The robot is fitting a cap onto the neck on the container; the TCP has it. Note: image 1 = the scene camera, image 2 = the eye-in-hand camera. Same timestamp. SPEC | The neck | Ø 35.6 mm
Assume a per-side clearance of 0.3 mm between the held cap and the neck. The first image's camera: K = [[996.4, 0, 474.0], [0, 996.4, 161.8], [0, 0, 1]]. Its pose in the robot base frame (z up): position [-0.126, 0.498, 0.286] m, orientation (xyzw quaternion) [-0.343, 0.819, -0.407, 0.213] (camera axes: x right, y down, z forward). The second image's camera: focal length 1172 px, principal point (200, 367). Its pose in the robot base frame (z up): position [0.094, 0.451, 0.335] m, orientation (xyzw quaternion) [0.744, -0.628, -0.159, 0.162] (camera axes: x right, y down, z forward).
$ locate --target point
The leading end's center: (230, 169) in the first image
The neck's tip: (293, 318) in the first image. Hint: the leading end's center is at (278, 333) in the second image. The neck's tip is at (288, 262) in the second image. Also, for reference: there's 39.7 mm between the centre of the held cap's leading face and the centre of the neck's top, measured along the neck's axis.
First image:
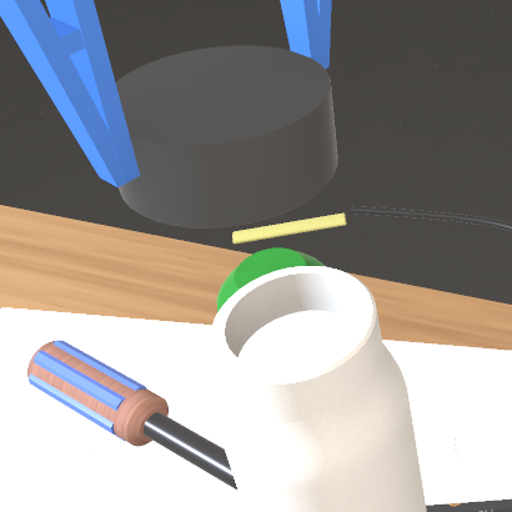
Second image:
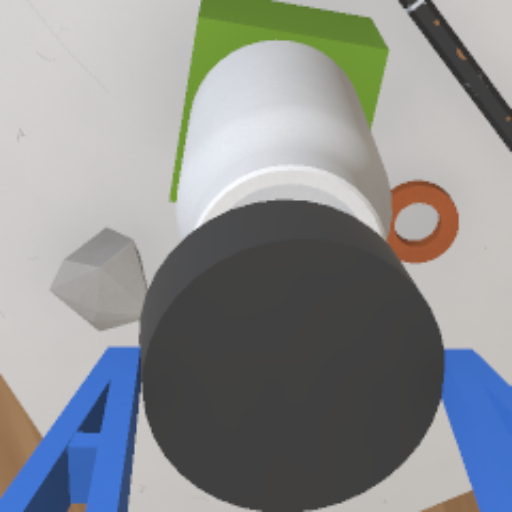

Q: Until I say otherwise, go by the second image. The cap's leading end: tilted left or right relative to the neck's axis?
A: left

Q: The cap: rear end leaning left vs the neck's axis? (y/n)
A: no

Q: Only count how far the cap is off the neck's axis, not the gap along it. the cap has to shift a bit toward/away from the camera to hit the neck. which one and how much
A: away, 4.5 mm

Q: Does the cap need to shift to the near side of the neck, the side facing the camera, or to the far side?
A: far

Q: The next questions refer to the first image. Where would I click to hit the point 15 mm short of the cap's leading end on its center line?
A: (219, 98)

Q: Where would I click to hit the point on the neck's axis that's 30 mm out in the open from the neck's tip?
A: (266, 208)

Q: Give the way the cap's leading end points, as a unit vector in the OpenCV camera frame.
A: [0.01, 0.86, 0.50]

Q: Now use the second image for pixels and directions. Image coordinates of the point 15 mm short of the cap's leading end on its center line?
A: (292, 377)

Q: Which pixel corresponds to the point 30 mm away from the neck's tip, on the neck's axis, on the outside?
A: (294, 332)

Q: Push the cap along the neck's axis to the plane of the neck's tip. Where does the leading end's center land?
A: (272, 240)

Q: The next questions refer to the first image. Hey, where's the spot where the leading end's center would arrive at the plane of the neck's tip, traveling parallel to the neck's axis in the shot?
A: (269, 319)
